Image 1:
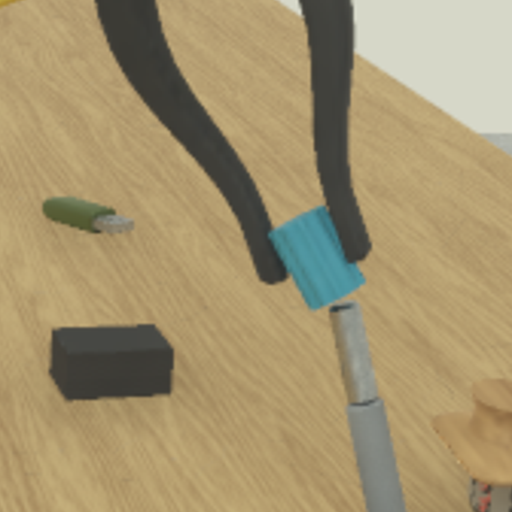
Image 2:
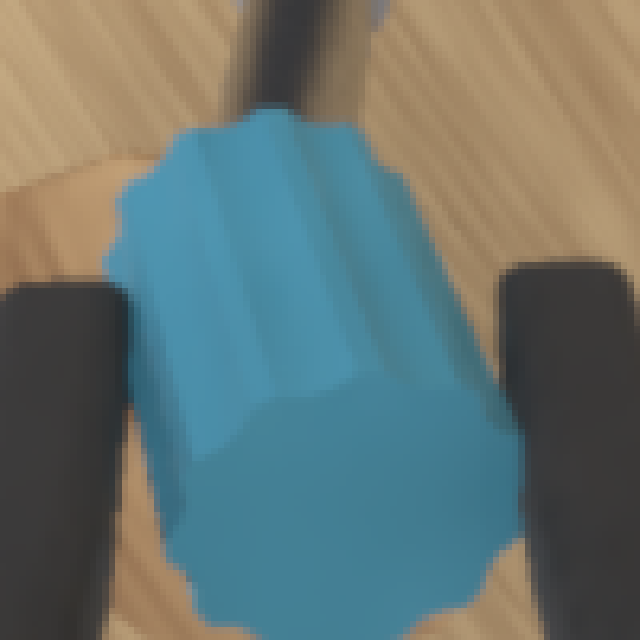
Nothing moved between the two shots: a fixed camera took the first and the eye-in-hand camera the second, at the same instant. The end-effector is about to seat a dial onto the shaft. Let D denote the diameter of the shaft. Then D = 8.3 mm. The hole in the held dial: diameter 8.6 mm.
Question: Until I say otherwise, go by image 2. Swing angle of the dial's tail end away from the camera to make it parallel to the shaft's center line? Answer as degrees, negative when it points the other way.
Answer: +5

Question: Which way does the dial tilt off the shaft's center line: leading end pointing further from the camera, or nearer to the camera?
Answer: Further

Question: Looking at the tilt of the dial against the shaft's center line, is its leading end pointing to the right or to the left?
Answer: Left

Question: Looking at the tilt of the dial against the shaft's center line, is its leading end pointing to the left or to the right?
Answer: Left

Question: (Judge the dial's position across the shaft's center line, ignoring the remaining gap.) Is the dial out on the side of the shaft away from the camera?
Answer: No

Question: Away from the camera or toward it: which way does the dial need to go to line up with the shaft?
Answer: away
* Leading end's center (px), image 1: [338, 295]
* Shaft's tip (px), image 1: [343, 302]
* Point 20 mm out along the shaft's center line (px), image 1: [327, 228]
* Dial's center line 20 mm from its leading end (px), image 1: [301, 228]
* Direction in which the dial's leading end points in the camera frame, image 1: [0.44, 0.88, 0.14]
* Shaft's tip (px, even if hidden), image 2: [264, 248]
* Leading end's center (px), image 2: [260, 243]
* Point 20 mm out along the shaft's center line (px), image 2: [215, 500]
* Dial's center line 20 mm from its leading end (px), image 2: [339, 482]
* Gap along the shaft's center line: 2 mm
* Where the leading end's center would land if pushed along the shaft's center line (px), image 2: [265, 216]
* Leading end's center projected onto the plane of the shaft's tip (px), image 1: [340, 305]
